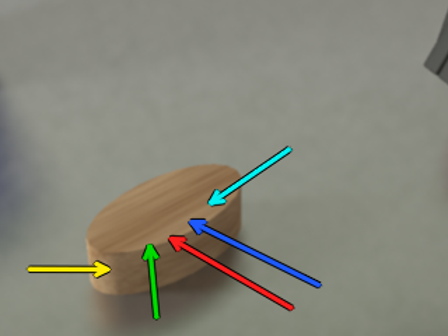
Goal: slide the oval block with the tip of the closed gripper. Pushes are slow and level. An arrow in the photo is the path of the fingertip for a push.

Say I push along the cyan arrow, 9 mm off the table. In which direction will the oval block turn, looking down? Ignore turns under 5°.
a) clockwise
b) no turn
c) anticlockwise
b
